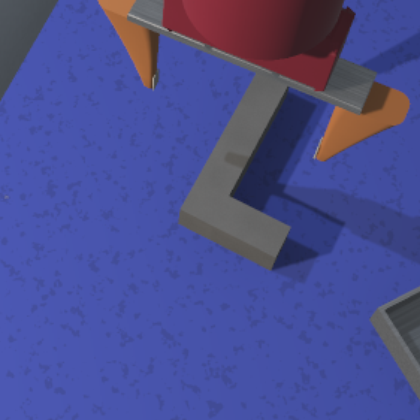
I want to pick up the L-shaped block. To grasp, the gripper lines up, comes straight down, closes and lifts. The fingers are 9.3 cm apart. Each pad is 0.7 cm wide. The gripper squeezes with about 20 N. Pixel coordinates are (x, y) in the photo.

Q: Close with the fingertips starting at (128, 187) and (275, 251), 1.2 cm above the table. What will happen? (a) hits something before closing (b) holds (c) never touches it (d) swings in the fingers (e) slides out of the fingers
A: a
